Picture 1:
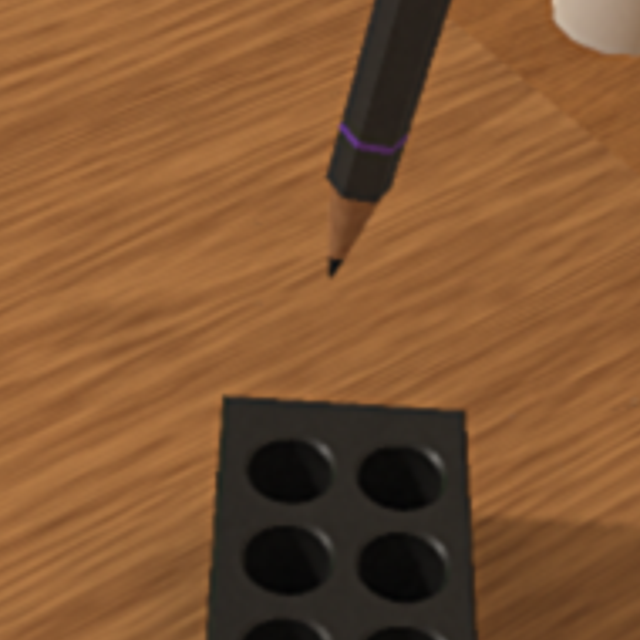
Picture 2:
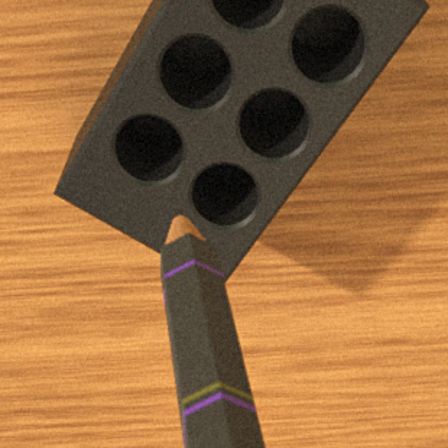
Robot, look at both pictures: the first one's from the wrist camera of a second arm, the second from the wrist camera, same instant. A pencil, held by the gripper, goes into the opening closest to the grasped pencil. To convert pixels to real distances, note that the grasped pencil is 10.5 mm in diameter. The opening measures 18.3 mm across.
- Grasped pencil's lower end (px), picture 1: (330, 275)
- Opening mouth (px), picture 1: (287, 556)
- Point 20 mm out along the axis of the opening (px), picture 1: (296, 496)
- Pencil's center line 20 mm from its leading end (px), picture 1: (361, 172)
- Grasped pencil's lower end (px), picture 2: (178, 212)
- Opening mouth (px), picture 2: (195, 74)
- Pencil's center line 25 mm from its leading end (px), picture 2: (192, 282)
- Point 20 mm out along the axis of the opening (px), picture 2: (192, 102)
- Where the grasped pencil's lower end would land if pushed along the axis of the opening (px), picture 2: (195, 74)
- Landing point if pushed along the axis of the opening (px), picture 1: (287, 556)
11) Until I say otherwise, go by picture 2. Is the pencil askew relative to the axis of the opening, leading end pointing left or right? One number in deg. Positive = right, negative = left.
-8
